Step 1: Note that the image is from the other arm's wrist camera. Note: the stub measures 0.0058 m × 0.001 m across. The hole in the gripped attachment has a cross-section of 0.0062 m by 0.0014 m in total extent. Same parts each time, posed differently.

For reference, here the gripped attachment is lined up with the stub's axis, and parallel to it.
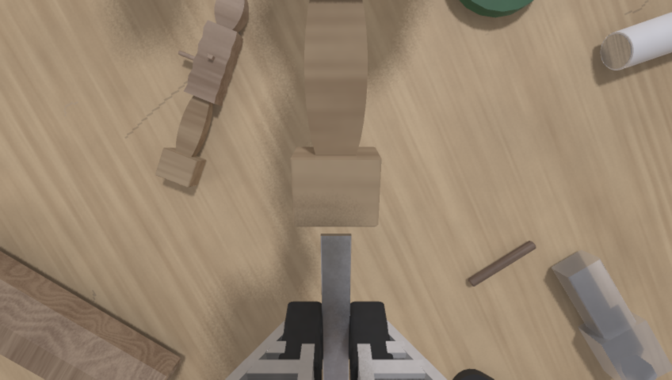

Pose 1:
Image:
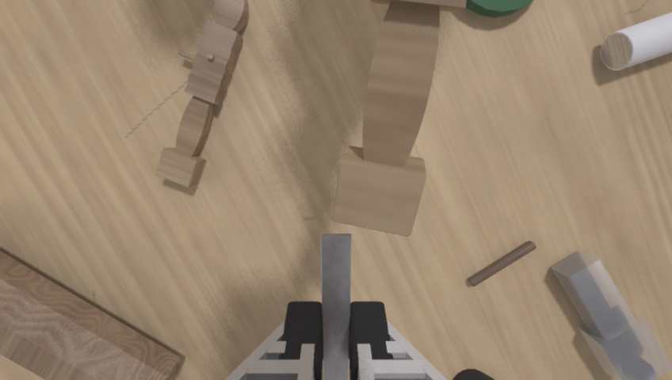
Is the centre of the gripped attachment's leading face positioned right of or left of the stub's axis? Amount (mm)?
right, 6.9 mm
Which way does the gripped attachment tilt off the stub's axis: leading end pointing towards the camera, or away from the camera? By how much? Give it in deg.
away, 7°
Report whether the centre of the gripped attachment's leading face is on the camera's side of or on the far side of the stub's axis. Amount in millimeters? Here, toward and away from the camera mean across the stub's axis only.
far side, 3.3 mm
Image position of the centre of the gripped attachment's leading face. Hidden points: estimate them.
[372, 216]

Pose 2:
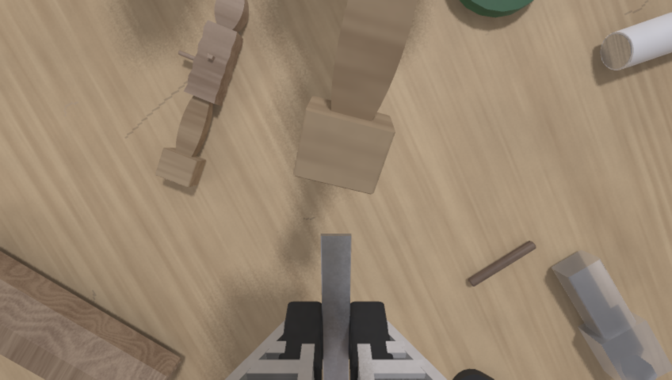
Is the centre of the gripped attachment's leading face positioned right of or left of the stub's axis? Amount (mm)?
left, 0.2 mm
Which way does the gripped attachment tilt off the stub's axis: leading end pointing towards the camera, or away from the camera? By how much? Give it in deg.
away, 10°
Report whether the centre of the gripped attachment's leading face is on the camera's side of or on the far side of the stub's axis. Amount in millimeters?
far side, 3.3 mm
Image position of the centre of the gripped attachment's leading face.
[334, 173]

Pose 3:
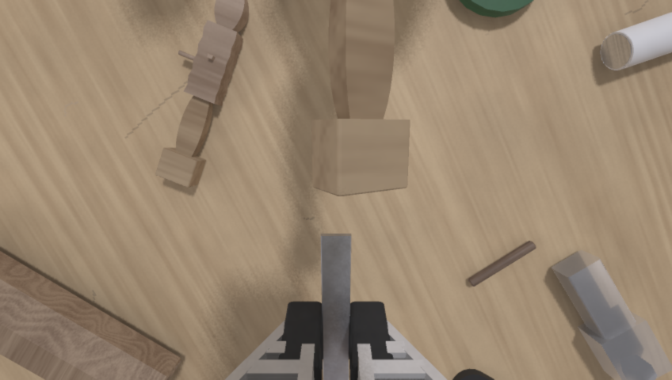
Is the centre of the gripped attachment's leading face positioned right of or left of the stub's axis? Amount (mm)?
right, 4.2 mm
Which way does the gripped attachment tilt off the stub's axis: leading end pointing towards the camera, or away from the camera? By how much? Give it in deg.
towards, 9°
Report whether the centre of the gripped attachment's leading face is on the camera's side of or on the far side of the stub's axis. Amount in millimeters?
far side, 0.2 mm
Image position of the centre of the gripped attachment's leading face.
[359, 187]

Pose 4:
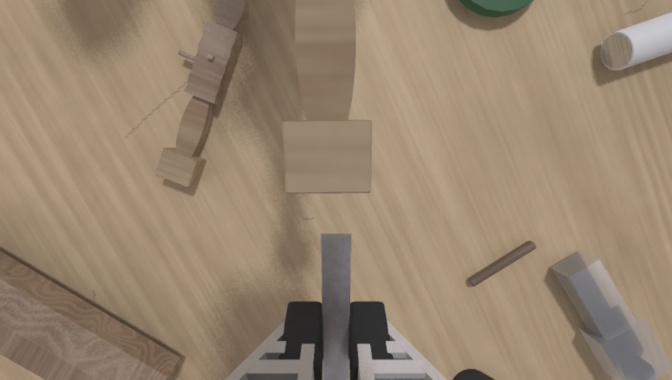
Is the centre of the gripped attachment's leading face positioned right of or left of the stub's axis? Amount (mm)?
left, 1.2 mm
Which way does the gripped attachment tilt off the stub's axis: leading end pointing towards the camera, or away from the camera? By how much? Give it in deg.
towards, 7°
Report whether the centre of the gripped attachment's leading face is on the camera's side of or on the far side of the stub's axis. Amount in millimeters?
far side, 1.0 mm
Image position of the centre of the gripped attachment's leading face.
[329, 187]

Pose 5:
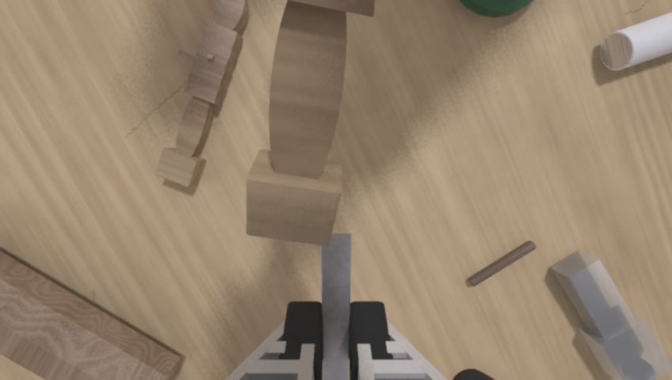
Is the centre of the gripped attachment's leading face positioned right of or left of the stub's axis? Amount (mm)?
left, 8.1 mm
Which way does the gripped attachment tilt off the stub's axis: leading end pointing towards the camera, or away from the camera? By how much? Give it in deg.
away, 16°
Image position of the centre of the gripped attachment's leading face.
[291, 223]

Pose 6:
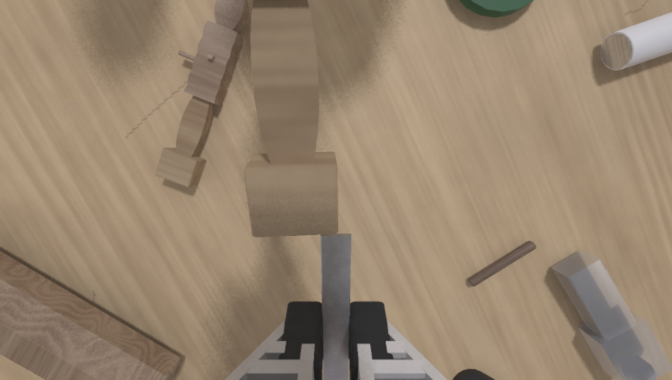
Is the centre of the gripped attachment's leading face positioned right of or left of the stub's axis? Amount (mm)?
left, 7.1 mm
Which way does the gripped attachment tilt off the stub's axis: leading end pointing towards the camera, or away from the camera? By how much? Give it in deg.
away, 2°
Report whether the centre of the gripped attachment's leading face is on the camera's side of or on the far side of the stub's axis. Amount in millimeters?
camera's side, 0.7 mm
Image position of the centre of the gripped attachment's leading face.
[297, 222]

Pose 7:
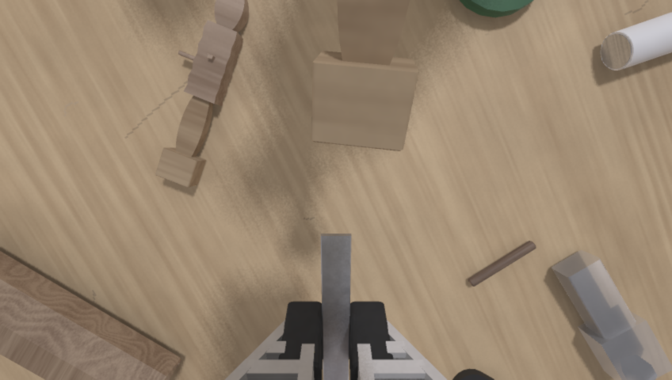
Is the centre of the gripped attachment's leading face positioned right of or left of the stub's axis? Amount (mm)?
right, 3.7 mm
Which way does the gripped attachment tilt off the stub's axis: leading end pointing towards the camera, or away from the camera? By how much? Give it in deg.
away, 13°
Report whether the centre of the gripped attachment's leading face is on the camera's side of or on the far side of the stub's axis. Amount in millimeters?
far side, 0.1 mm
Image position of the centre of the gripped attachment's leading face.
[358, 135]
